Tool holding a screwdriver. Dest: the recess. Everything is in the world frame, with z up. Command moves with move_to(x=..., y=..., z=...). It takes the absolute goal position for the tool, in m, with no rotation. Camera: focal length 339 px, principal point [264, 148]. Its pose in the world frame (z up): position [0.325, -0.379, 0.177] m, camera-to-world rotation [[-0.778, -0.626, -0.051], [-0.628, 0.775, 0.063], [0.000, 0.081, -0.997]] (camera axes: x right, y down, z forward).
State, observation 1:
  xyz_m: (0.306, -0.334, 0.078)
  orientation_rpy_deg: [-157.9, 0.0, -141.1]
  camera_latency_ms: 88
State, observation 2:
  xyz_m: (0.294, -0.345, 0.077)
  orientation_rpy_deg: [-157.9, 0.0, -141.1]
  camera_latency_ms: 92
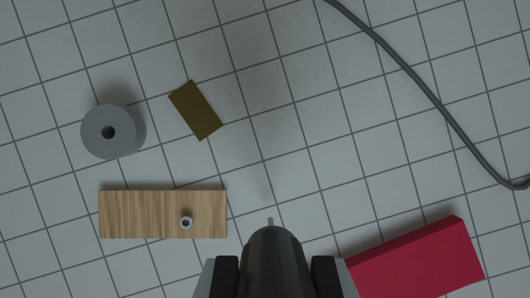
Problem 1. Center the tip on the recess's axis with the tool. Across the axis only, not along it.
move_to(x=0.326, y=-0.316, z=0.077)
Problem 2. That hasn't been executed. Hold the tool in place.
move_to(x=0.294, y=-0.345, z=0.077)
